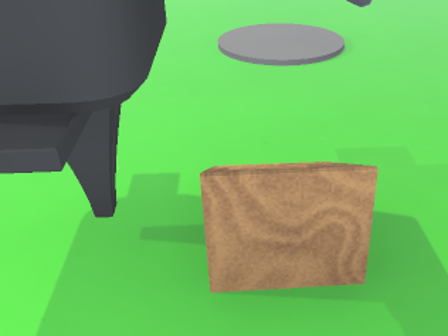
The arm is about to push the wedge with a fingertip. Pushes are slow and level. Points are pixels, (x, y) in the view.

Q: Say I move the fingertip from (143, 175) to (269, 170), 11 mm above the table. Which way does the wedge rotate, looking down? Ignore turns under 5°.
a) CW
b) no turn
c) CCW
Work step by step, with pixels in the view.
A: In the view, it goes mostly right.
The center of mass is at (281, 203). Projected to the push's height, it's at (281, 212).
The push's line passes above the center of mass.
Pushing right, above the center of mass, turns it clockwise.
Answer: a
